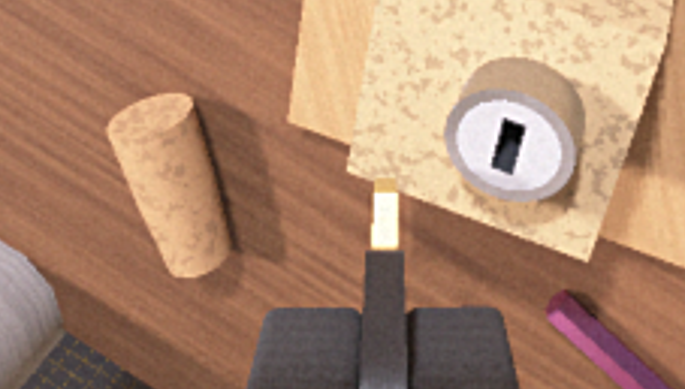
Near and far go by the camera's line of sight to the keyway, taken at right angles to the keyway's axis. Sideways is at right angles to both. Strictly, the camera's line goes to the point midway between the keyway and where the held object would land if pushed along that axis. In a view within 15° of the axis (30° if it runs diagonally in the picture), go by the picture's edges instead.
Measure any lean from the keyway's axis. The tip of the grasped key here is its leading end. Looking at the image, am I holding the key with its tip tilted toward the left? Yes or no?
Yes
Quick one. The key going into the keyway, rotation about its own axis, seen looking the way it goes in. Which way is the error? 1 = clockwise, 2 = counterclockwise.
2
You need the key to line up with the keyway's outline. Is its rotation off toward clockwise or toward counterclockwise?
It's off toward counterclockwise.
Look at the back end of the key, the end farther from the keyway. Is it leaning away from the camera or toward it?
Toward it
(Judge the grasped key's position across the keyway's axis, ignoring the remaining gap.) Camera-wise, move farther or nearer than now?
Nearer
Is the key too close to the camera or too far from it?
Too far
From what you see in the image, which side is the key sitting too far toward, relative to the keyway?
The left
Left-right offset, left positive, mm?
12.2 mm
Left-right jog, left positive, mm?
-12.2 mm
